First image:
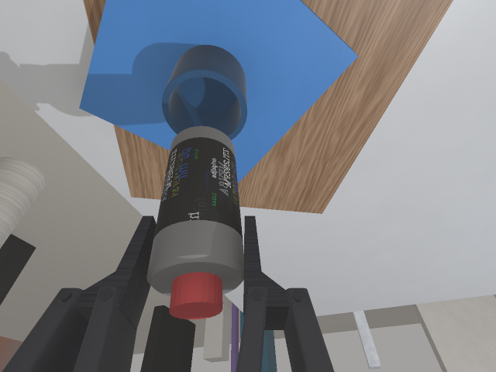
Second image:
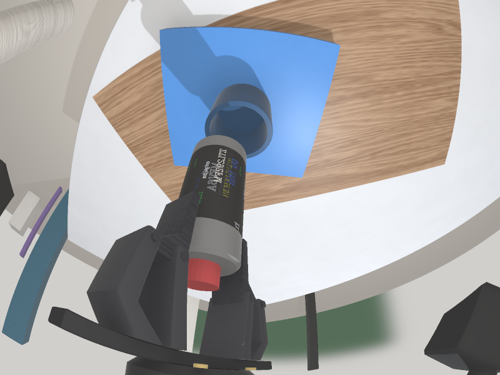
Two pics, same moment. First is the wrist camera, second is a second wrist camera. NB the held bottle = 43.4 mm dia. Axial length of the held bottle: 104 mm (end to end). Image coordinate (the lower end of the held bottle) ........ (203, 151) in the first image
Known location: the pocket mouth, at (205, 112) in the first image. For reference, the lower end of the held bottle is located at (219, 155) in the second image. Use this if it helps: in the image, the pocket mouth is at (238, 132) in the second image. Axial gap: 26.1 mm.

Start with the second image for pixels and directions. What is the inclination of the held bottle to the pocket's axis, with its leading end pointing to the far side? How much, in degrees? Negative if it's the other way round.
-3
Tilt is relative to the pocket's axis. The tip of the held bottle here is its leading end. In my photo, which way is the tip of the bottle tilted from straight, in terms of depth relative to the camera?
Toward the camera
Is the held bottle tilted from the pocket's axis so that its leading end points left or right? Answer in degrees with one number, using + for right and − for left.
-2
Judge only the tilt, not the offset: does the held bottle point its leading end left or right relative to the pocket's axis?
Left
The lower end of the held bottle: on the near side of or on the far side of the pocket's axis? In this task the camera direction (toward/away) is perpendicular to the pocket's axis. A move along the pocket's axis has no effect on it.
Far side
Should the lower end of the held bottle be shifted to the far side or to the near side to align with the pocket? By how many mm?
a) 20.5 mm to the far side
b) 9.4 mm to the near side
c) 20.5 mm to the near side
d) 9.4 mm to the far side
b
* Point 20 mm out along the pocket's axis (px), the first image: (202, 128)
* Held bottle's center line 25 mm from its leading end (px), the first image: (202, 176)
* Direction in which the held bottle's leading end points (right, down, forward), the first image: [-0.09, -0.73, 0.68]
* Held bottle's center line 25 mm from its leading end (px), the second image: (215, 177)
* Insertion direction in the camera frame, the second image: [0.05, -0.71, 0.70]
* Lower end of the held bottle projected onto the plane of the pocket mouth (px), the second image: (224, 138)
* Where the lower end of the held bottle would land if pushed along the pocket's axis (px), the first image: (206, 129)
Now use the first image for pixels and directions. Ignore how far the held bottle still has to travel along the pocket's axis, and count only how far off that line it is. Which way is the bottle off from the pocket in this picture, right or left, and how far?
Right, 3.0 mm
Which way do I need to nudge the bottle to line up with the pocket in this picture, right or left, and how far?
Left, 3.0 mm
